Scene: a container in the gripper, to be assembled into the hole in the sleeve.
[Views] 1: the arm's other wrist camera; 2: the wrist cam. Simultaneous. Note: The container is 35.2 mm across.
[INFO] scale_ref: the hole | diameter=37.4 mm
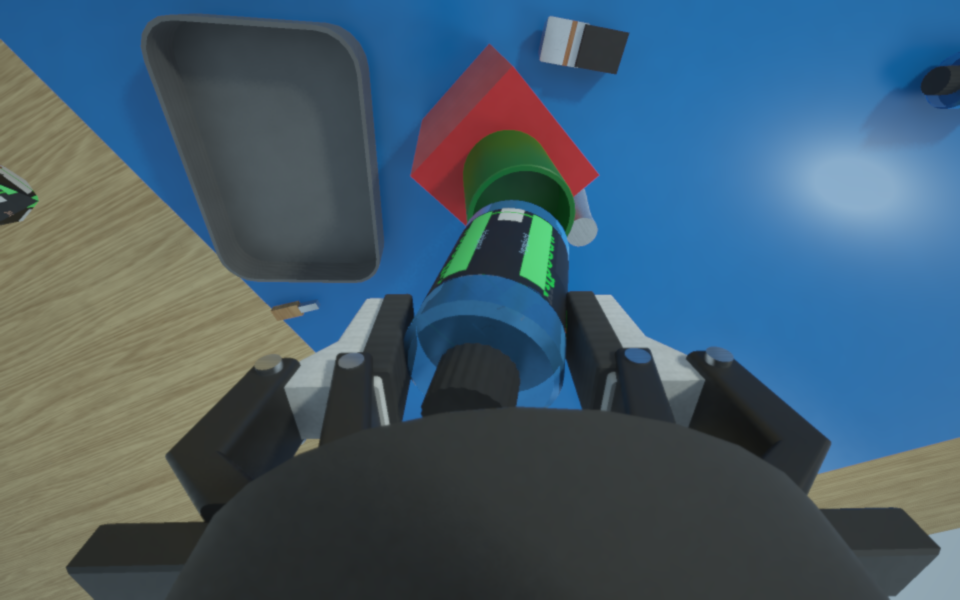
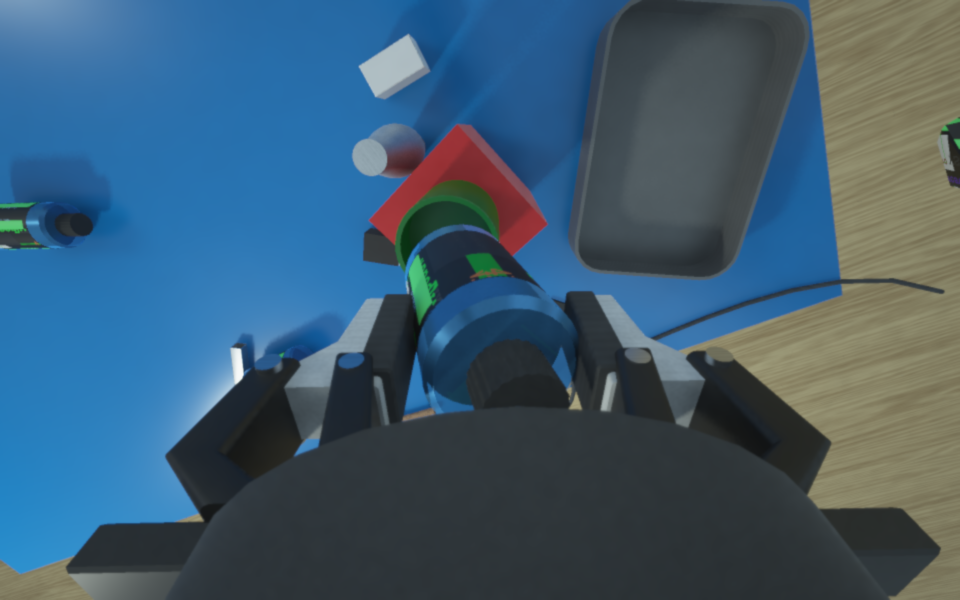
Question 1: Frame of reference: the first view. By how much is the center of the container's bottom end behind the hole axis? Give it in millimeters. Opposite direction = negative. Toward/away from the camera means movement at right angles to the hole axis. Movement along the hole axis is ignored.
-3.3
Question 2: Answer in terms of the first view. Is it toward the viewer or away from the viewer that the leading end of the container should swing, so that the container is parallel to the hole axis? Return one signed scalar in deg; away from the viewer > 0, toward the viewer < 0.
-7
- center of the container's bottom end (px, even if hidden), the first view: [514, 250]
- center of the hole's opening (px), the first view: [521, 219]
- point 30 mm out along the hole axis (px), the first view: [535, 260]
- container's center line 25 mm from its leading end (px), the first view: [502, 291]
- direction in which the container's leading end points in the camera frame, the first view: [0.20, -0.55, 0.81]
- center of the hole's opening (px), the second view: [447, 248]
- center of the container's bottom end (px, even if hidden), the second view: [457, 274]
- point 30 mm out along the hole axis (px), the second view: [437, 274]
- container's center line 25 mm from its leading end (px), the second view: [473, 306]
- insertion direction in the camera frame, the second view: [0.04, -0.40, 0.92]
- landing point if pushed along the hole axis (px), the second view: [463, 252]
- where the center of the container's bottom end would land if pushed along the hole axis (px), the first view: [505, 216]
